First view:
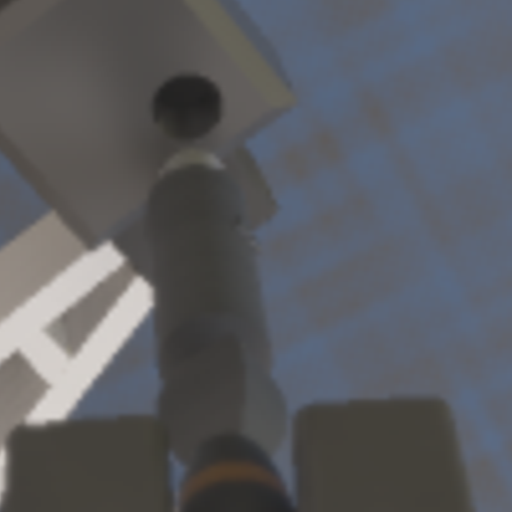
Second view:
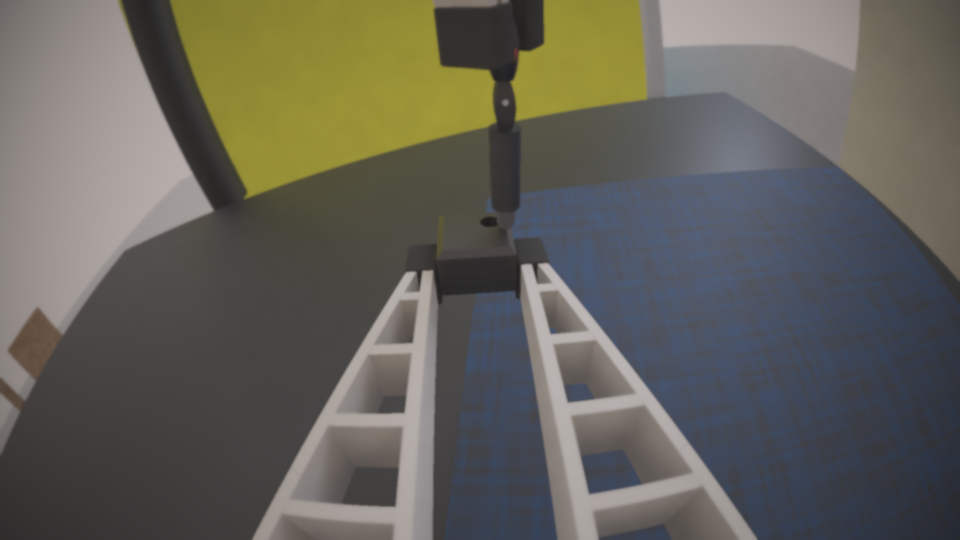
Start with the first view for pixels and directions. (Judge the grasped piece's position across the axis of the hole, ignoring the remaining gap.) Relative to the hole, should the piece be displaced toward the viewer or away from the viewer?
Toward the viewer
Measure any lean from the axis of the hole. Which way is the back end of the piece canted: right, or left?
It's canted left.
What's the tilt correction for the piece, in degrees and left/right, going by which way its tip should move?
4.0° left
